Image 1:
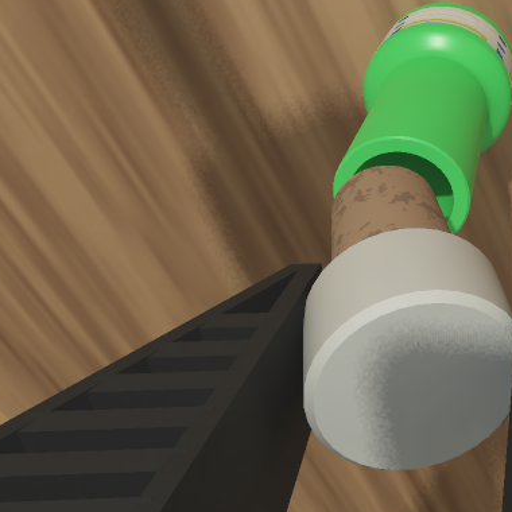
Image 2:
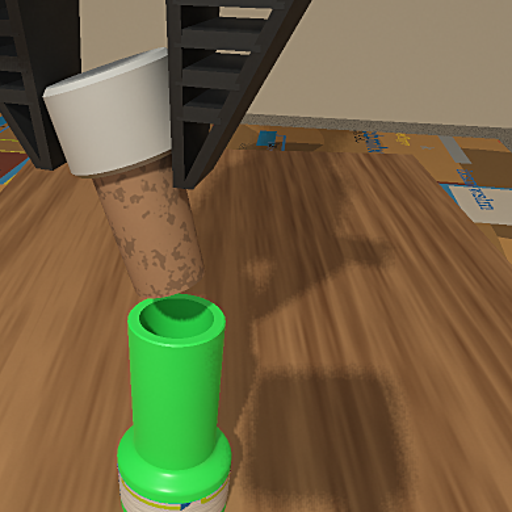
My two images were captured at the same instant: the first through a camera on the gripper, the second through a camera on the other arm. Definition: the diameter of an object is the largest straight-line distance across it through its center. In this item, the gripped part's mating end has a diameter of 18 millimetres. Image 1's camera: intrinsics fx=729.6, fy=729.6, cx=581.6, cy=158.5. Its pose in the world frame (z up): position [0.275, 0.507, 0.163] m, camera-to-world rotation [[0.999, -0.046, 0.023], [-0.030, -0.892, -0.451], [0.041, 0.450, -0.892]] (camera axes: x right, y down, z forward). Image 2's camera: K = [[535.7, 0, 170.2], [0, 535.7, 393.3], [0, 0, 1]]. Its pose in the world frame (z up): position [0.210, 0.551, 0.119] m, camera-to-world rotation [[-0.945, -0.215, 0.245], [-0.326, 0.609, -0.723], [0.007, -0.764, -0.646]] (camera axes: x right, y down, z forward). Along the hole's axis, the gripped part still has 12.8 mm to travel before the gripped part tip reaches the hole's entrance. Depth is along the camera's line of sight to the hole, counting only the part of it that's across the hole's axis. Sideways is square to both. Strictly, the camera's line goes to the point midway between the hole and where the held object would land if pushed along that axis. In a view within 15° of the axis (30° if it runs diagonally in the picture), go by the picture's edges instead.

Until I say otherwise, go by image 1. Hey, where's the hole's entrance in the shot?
(401, 198)
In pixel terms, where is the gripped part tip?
(385, 212)
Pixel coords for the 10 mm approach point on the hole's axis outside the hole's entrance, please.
(391, 227)
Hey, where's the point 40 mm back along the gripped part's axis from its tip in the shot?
(418, 370)
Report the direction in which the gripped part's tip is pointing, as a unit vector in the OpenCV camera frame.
[-0.33, -0.40, 0.86]
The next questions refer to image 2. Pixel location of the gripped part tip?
(169, 280)
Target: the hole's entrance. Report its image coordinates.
(176, 317)
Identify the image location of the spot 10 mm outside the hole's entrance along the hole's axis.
(177, 281)
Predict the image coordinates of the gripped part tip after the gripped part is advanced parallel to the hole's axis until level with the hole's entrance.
(169, 326)
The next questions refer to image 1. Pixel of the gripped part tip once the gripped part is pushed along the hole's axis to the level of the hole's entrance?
(399, 175)
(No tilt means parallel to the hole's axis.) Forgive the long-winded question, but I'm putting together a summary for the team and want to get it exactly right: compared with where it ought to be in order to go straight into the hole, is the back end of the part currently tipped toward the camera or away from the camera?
Toward
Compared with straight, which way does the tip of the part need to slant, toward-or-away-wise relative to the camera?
Toward the camera
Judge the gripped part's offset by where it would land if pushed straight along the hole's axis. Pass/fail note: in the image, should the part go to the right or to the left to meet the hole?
To the right
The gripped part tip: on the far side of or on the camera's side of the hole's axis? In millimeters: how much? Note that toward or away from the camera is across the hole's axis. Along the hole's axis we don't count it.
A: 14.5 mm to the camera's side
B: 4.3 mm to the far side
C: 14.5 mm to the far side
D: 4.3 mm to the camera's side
D
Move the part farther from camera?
Yes
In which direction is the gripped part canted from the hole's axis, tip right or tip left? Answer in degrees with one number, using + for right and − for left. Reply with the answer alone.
-14.6
